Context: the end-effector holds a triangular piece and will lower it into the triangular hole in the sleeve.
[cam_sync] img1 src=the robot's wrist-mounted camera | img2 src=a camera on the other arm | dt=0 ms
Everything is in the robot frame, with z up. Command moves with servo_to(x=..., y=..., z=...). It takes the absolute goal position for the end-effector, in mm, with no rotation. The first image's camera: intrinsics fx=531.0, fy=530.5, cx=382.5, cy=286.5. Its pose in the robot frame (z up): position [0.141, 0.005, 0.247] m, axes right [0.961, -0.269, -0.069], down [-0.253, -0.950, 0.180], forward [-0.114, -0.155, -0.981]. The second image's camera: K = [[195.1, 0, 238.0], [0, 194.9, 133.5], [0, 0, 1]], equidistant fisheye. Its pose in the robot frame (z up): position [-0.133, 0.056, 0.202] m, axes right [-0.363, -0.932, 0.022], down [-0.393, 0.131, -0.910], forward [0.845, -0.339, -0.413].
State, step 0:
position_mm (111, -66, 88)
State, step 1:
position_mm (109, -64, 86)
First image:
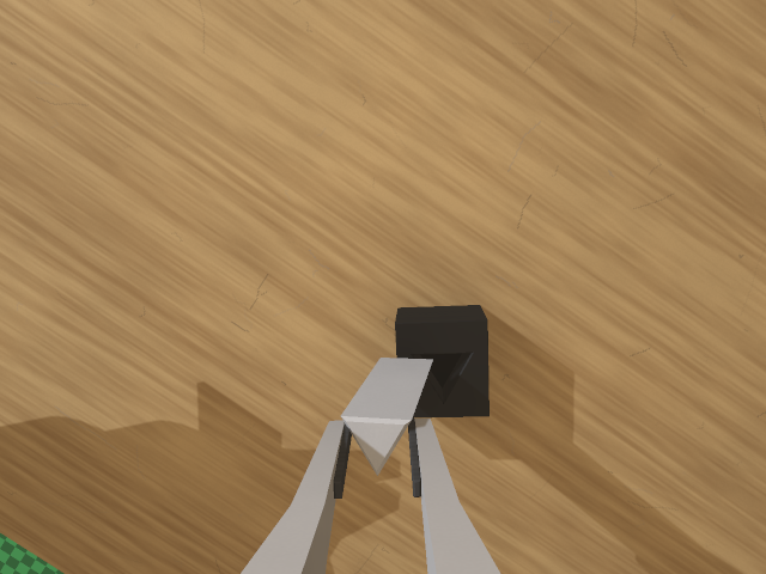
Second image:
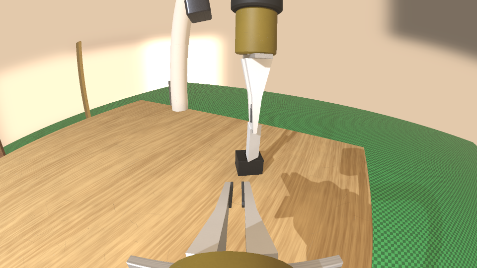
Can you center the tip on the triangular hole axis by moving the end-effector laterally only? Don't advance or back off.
servo_to(x=123, y=-68, z=86)
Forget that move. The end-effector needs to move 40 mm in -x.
servo_to(x=69, y=-64, z=86)
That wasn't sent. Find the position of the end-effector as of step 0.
(111, -66, 88)
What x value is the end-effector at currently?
109 mm
